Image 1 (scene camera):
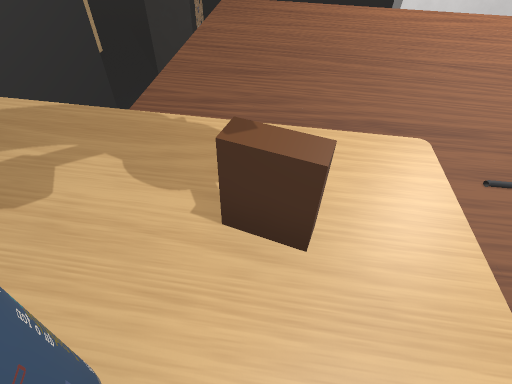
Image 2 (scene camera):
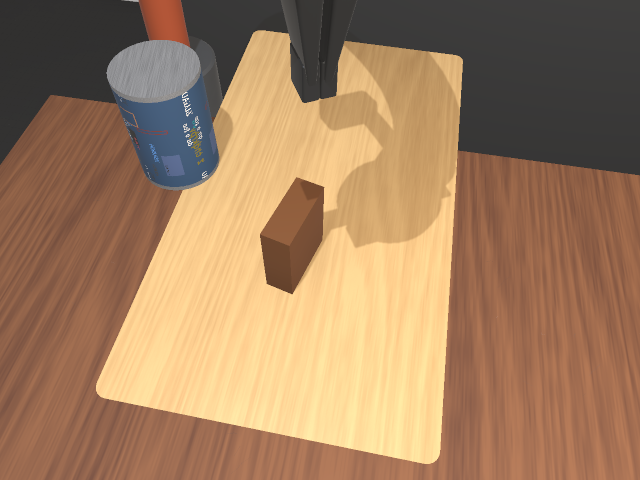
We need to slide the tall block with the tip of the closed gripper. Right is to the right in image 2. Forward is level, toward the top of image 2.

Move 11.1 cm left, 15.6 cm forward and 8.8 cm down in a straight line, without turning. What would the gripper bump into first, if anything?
Nothing
